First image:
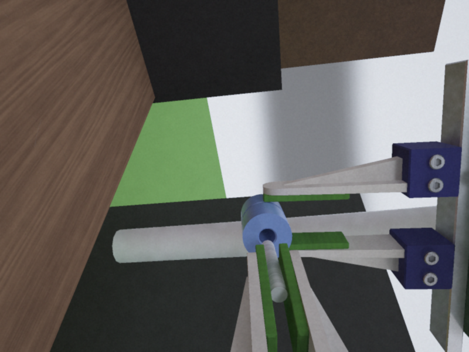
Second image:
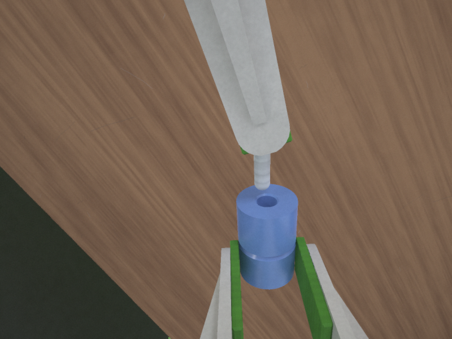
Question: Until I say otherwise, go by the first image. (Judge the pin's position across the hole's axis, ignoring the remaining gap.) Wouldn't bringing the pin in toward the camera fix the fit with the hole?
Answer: Yes
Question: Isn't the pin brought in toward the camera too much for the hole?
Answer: No
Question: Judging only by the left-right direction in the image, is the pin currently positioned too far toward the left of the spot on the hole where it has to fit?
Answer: Yes
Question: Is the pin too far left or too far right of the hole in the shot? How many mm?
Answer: Left, 0.6 mm
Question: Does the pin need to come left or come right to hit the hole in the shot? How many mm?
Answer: Right, 0.6 mm
